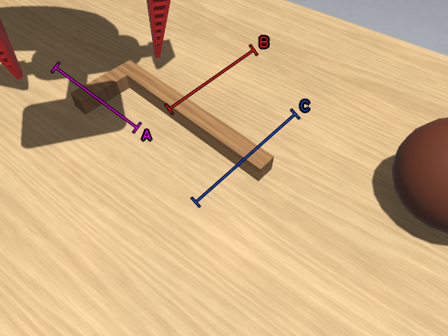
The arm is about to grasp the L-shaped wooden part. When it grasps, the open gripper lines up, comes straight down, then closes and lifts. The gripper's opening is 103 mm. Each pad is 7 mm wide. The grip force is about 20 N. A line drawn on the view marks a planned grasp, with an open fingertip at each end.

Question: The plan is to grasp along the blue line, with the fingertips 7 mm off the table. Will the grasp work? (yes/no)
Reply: yes
